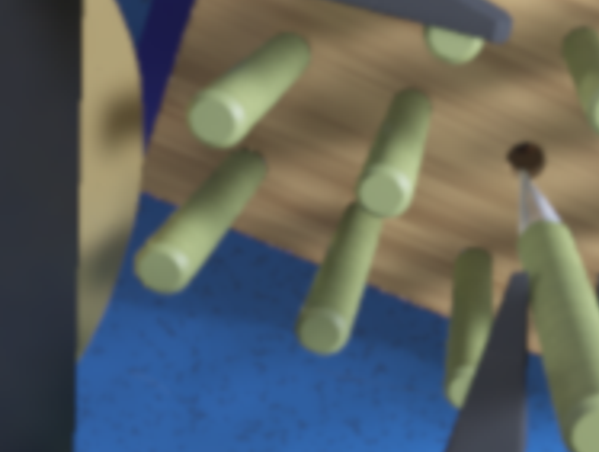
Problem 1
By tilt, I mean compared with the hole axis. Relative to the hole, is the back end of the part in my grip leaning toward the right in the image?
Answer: Yes
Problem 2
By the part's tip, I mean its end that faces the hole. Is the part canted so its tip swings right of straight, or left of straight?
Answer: Left
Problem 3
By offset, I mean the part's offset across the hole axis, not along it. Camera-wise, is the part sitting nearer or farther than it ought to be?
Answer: nearer
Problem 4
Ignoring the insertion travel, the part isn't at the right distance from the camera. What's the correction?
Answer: Move it farther from the camera.
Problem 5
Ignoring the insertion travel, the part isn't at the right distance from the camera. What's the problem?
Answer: It's too close to the camera.
